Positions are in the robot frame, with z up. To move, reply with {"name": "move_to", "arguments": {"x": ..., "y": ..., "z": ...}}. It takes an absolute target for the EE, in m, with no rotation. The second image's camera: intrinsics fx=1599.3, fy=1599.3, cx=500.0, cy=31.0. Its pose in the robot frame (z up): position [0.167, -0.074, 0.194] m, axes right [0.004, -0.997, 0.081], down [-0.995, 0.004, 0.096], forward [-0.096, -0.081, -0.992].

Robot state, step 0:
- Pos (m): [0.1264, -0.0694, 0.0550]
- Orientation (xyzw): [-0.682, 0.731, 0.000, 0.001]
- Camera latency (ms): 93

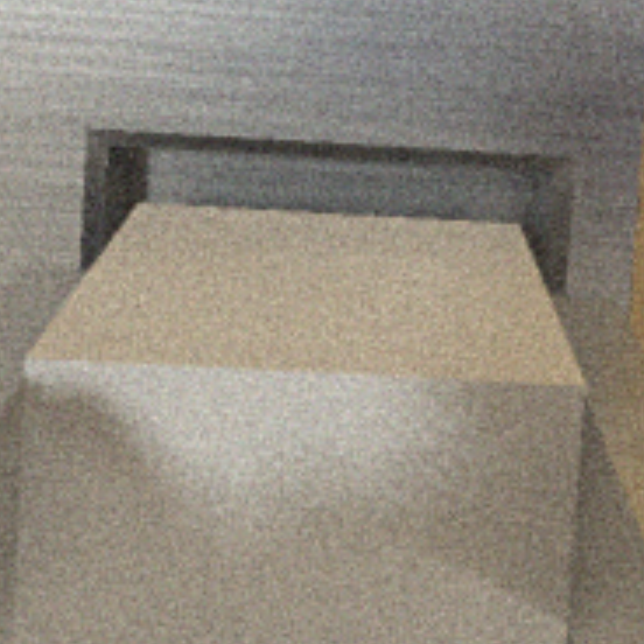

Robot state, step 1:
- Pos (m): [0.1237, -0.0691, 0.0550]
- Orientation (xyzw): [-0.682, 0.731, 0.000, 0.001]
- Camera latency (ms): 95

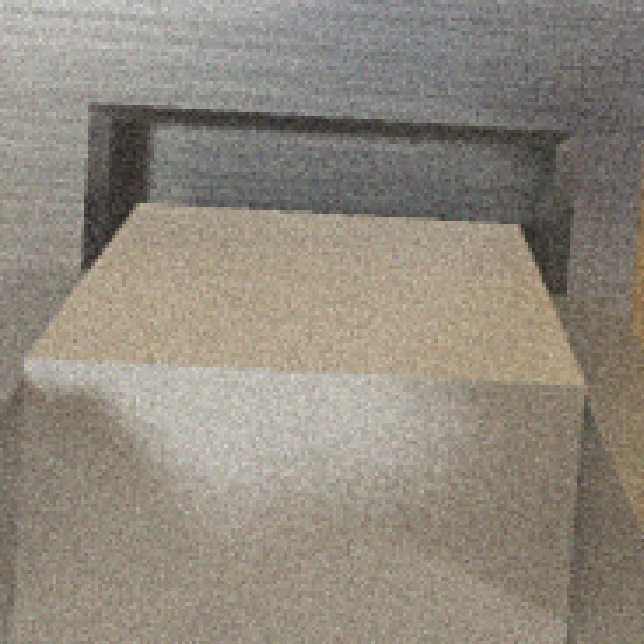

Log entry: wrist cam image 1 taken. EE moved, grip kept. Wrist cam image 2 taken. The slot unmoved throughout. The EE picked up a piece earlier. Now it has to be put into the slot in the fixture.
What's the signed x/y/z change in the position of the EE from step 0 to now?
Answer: [-0.0027, 0.0003, 0.0000]
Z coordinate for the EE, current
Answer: 0.0550
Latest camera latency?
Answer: 95 ms
